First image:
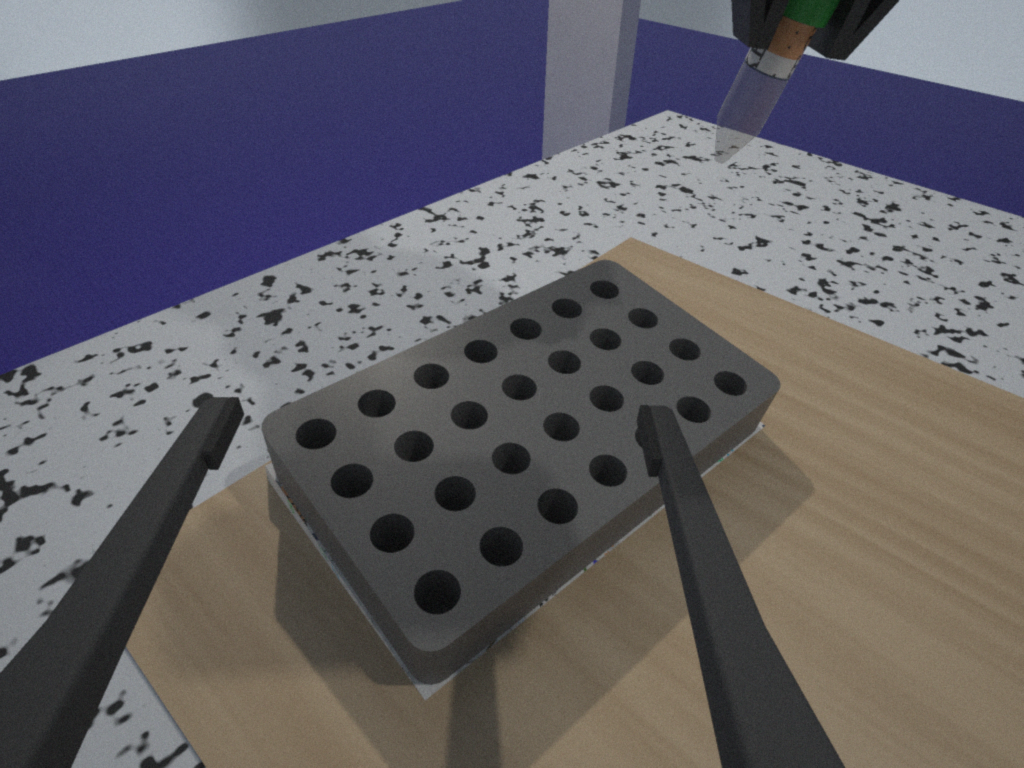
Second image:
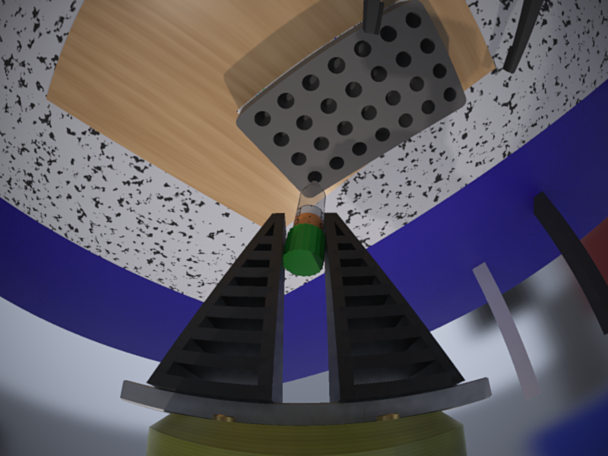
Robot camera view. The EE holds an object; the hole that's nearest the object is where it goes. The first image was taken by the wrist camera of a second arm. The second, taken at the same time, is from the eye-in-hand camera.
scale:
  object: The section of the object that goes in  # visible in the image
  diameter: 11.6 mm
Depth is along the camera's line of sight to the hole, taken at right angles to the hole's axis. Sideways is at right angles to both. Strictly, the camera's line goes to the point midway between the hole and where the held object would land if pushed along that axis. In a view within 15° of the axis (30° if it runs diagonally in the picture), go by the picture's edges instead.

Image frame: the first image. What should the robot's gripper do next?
Tilt the object's tail end 8° to the left and 5° nearer to the camera, pivoting on its tip. Shift the object 0.9 mm to the right. Then guide it straight in.
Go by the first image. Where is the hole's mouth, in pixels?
[647, 372]
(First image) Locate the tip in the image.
[719, 160]
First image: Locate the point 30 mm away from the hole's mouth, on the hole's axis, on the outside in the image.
[670, 309]
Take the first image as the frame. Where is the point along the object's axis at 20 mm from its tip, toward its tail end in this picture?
[758, 86]
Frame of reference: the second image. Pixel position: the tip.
[314, 183]
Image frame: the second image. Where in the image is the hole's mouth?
[304, 122]
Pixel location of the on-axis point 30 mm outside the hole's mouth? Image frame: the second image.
[306, 139]
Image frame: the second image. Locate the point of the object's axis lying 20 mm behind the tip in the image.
[310, 209]
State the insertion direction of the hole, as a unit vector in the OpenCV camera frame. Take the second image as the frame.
[-0.05, -0.66, 0.75]
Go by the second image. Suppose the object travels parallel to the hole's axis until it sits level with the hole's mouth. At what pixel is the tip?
[305, 122]
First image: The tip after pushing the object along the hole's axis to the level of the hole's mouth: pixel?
[645, 372]
